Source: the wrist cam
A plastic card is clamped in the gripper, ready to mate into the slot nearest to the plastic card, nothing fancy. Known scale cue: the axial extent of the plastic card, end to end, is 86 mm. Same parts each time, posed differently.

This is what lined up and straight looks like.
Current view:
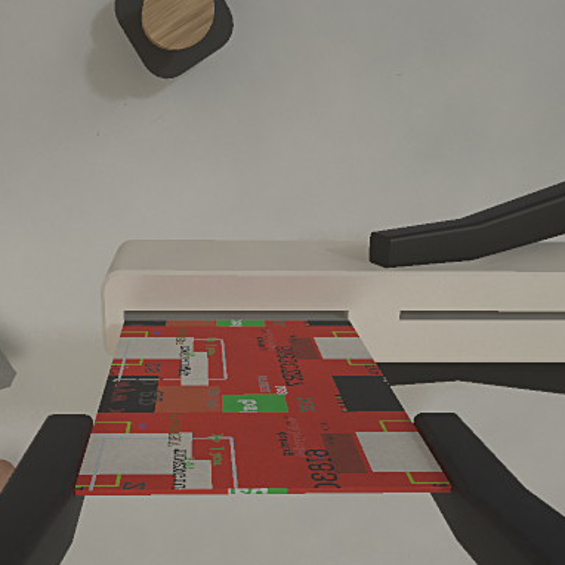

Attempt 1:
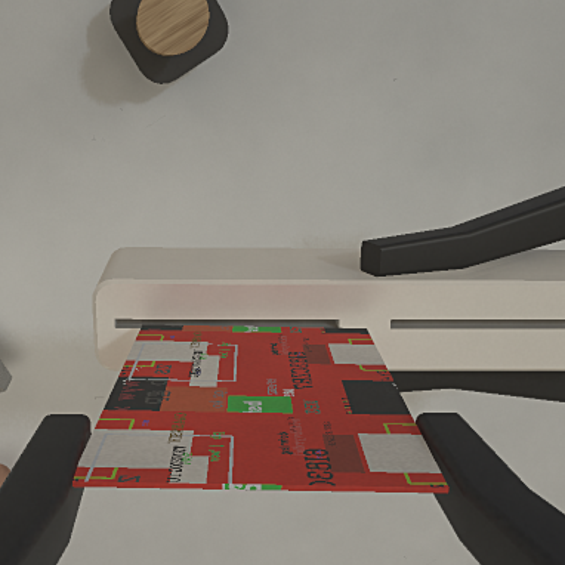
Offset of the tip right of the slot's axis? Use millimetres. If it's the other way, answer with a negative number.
6
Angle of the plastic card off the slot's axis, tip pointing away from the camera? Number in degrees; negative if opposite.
2
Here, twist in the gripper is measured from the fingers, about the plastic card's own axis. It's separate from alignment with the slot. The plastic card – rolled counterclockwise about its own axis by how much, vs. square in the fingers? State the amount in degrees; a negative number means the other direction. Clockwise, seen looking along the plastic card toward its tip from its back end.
0
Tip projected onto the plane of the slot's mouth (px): (253, 321)

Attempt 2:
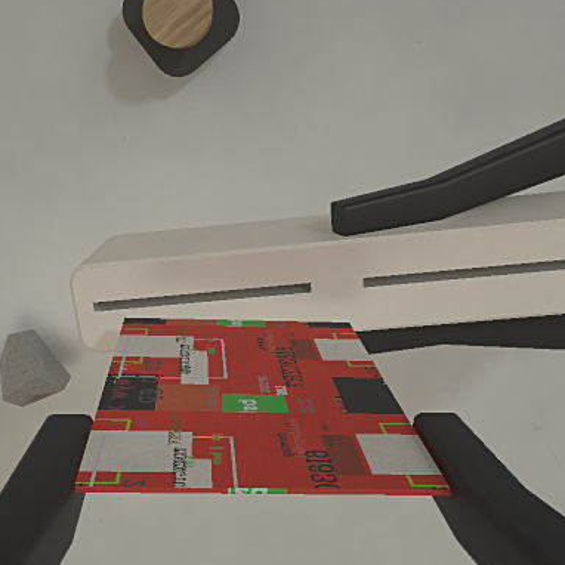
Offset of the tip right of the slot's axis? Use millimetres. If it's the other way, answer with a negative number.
10
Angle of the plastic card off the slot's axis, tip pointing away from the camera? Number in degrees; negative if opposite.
2
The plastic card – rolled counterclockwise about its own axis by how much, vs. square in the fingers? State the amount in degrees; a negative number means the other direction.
-1
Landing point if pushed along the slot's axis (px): (240, 309)
